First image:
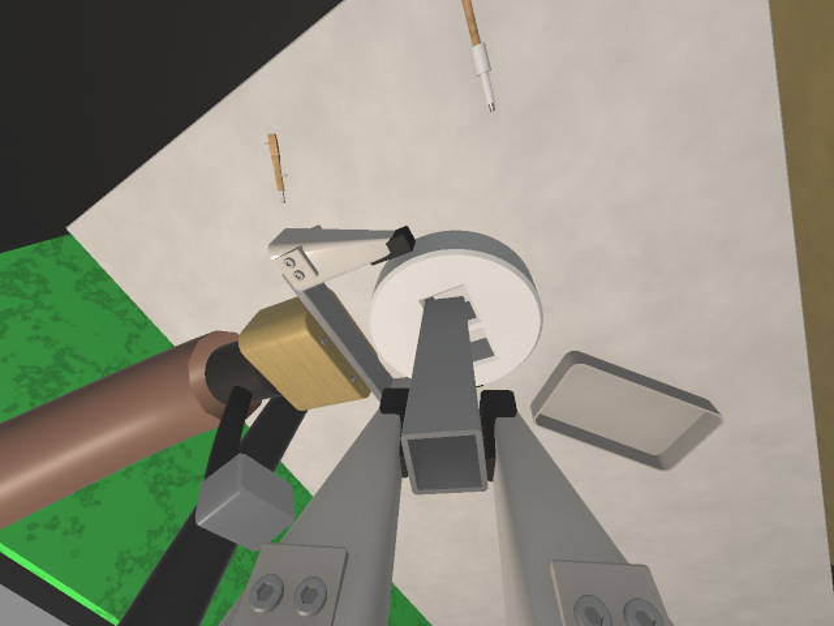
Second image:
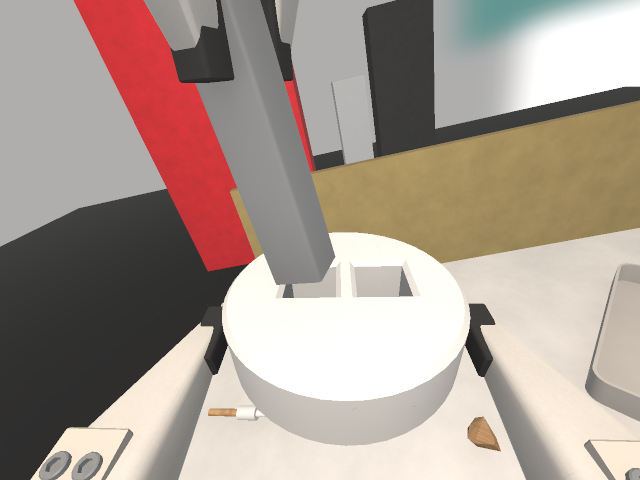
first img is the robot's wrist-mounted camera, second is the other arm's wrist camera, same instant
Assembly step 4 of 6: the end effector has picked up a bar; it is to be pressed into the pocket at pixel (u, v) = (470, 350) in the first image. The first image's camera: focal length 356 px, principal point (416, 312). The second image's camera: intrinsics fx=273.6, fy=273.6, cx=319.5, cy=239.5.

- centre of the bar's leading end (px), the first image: (446, 316)
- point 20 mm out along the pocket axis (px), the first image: (472, 376)
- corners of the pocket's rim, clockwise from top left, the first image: (445, 342), (482, 331), (495, 358), (460, 368)
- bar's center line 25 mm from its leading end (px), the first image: (446, 338)
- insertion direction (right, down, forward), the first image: [0.07, -0.58, 0.81]
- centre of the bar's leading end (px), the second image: (306, 269)
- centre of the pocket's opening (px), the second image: (381, 276)
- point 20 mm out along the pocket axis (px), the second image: (384, 233)
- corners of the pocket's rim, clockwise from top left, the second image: (354, 263), (402, 262), (414, 293), (357, 293)
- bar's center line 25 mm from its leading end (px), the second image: (286, 212)
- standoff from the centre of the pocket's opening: 6 mm
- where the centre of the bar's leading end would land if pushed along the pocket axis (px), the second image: (307, 280)
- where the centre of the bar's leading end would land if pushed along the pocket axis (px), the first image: (446, 310)

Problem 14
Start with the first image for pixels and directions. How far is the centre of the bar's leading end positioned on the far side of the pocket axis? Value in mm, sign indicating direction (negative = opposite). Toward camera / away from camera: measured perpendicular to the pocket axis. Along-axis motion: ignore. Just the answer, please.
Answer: -28

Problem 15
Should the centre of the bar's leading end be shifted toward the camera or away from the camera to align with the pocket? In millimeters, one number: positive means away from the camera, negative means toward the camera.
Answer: +28

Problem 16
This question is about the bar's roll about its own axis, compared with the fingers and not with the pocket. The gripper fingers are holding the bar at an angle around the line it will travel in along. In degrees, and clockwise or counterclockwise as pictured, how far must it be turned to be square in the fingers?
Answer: 7 degrees, clockwise

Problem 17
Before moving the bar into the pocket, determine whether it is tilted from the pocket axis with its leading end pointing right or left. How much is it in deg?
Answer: 1° left

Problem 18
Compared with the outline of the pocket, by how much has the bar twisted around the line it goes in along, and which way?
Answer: Clockwise, 15°.

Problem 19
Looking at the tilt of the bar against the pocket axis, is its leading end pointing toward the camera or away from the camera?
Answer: away

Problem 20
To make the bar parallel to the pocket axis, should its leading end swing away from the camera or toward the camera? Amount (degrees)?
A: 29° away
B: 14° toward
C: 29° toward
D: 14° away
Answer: B
